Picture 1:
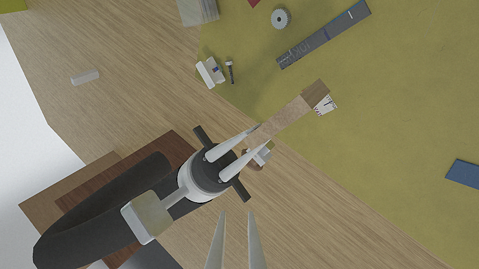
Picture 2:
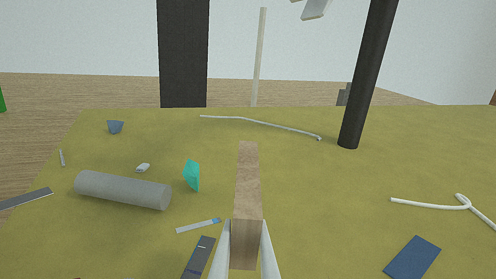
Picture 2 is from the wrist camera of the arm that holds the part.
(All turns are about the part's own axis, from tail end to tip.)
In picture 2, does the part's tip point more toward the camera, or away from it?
Away
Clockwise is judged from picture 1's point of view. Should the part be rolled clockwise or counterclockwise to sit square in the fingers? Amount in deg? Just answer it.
Clockwise, 4 degrees
